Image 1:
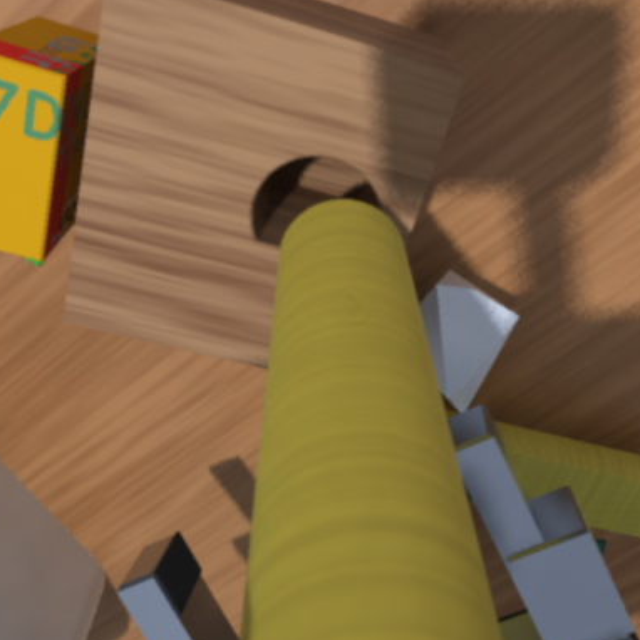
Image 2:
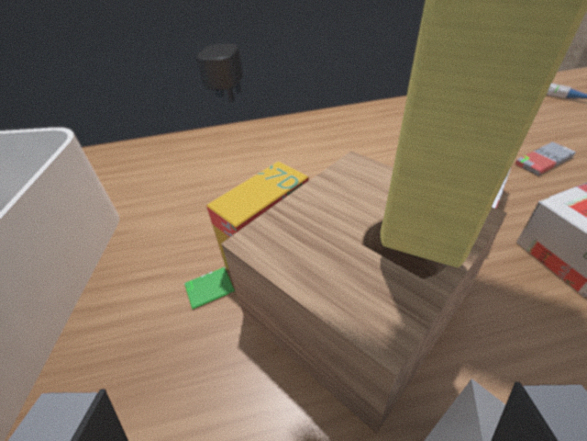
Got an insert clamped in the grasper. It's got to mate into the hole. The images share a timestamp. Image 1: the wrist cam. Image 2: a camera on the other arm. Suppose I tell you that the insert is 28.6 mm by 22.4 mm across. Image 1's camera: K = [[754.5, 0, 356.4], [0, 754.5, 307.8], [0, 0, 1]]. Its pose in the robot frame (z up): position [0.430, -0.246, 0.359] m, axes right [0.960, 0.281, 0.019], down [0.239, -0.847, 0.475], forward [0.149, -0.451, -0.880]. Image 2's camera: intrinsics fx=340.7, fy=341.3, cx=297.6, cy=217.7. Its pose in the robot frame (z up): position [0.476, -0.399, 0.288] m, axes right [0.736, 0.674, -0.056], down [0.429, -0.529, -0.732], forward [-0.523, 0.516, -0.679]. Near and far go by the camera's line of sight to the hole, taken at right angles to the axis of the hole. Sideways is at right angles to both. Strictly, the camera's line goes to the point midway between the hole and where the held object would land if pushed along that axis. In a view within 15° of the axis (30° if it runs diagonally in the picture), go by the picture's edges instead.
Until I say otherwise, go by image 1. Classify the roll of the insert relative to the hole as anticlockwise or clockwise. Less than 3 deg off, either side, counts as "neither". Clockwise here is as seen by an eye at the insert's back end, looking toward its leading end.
anticlockwise

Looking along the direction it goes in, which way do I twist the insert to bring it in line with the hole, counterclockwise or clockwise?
Twist it 18° clockwise.

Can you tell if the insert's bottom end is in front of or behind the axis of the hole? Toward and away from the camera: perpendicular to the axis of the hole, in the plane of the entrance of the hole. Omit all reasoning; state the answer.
behind

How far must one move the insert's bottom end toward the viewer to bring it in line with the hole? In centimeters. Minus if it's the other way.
+0.47

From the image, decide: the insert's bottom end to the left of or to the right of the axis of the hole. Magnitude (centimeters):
right, 0.62 cm

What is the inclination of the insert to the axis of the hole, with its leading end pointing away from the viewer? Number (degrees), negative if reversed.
0

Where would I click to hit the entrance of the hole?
(316, 220)

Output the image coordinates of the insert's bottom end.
(342, 258)

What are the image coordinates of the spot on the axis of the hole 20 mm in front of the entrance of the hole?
(314, 255)

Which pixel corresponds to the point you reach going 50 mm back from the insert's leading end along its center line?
(351, 383)

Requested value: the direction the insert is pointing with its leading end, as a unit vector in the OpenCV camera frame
[-0.05, -0.48, 0.88]

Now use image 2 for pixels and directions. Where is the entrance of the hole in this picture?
(404, 245)

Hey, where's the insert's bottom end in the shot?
(423, 239)

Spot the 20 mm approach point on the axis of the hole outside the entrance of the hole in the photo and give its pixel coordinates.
(413, 204)

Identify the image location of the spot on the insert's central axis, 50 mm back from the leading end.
(470, 94)

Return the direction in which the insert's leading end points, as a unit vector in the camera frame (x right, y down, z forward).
[0.03, 0.72, 0.69]

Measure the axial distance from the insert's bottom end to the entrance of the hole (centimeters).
1.07 cm

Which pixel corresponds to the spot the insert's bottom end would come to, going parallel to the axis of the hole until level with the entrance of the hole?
(417, 259)

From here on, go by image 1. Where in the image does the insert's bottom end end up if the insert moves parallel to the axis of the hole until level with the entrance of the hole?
(342, 240)

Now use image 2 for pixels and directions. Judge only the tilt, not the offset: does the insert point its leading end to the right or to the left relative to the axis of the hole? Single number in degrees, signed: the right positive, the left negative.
-2

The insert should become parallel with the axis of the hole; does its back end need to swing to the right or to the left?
left
